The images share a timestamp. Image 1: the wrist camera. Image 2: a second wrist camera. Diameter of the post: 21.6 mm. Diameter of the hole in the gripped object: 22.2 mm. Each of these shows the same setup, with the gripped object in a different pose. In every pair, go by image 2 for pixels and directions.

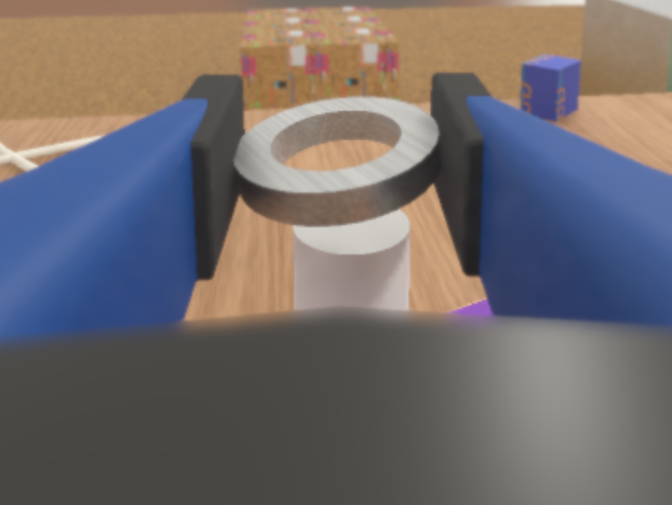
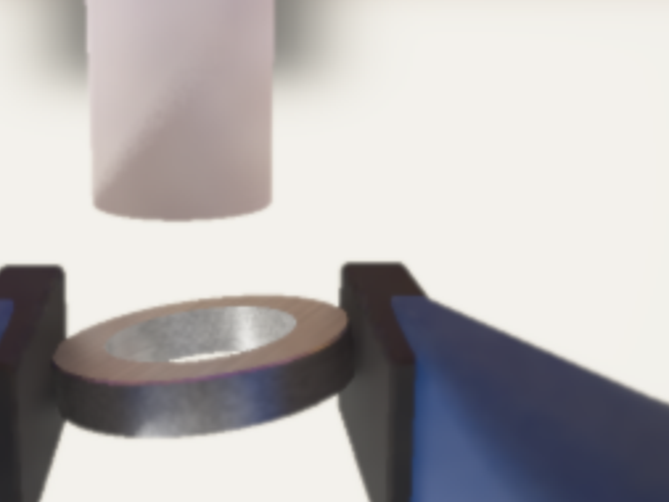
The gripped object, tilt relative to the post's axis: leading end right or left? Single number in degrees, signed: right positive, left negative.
-7

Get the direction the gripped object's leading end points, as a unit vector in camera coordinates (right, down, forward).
[-0.12, -0.99, -0.10]

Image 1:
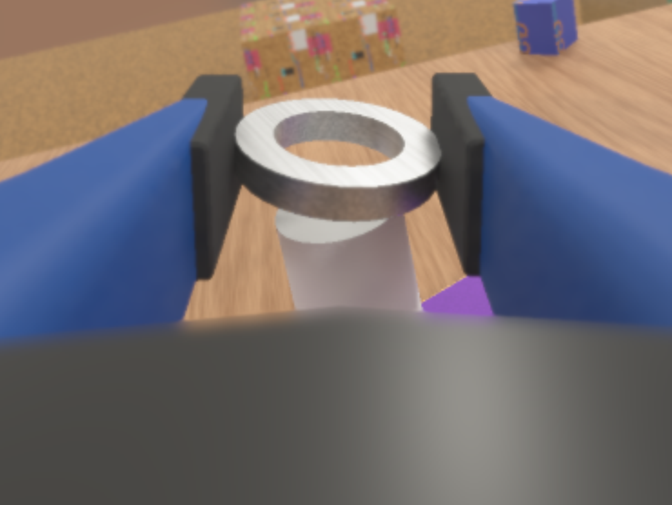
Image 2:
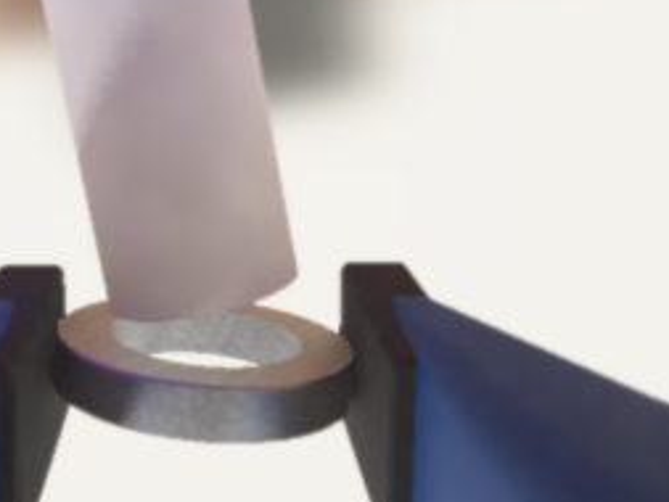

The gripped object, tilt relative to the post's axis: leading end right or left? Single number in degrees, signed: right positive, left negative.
16

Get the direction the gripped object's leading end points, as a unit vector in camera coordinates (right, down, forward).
[0.09, -0.99, -0.12]

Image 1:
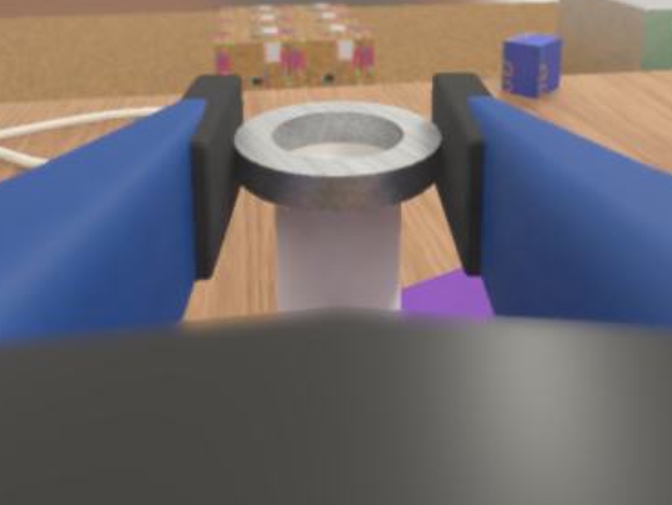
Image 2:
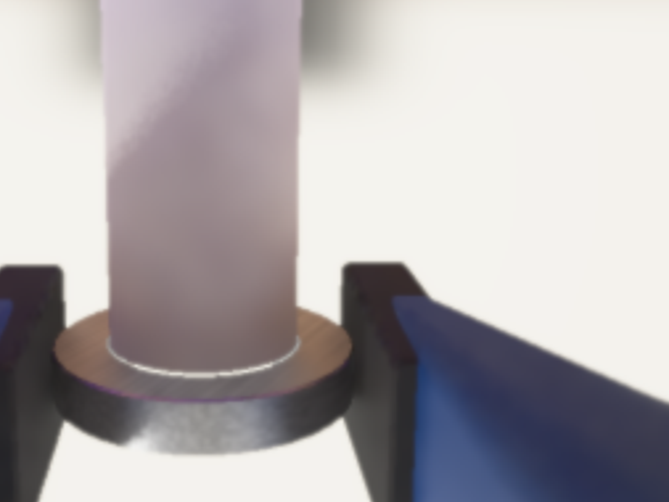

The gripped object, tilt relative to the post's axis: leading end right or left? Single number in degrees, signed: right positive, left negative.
0

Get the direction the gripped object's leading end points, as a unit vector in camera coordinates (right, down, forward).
[0.00, -0.98, -0.18]

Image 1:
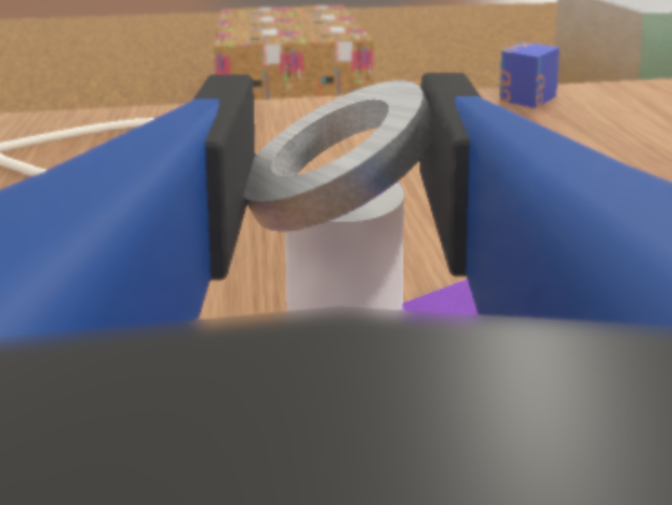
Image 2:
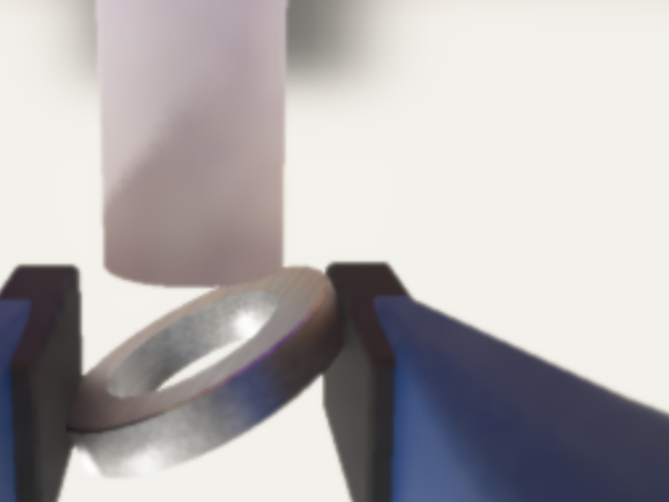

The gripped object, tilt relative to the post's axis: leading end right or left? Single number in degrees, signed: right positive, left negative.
-27

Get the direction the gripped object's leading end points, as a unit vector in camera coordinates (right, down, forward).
[-0.46, -0.88, -0.15]

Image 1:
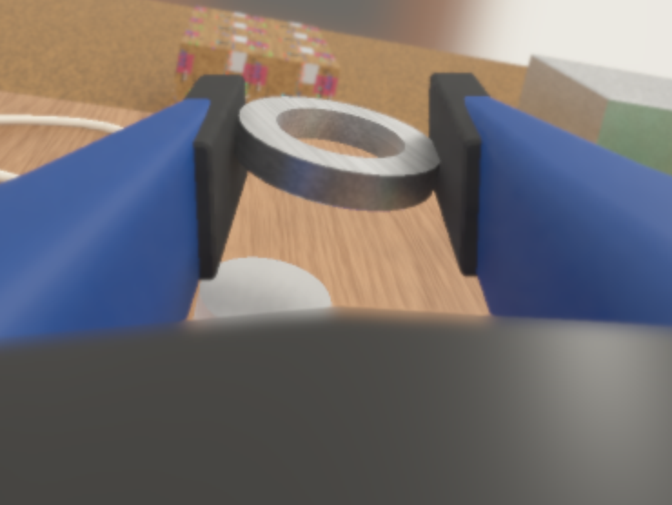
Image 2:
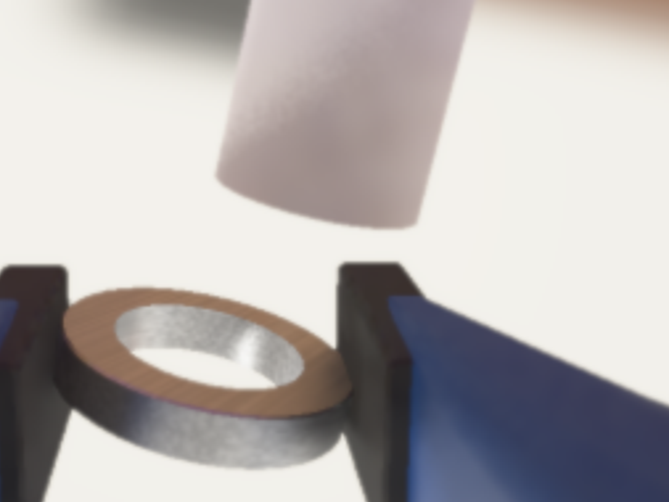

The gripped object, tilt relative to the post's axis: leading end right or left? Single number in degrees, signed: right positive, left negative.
1

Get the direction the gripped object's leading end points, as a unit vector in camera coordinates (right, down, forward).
[0.22, -0.95, -0.21]

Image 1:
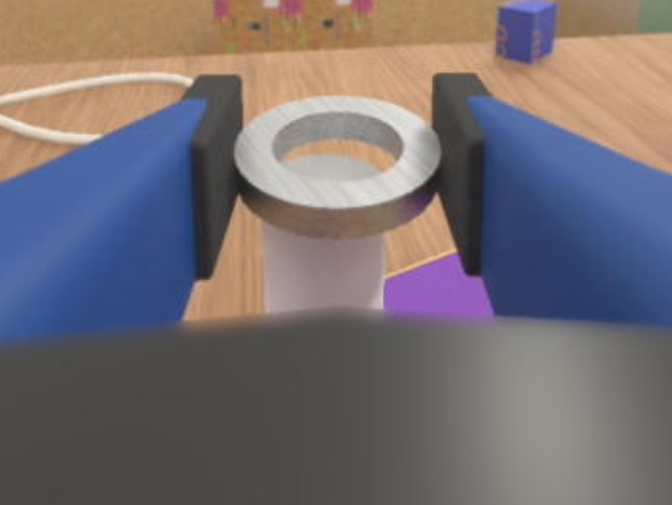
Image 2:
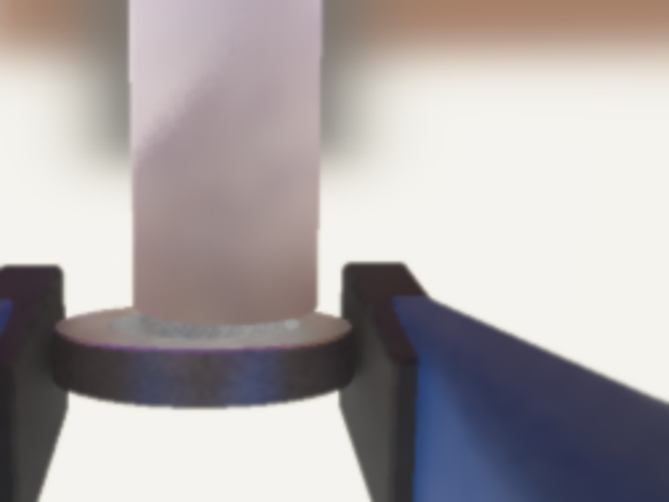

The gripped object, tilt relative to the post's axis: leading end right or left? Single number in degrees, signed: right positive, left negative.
0

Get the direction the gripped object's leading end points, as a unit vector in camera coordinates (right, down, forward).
[0.00, -1.00, 0.00]
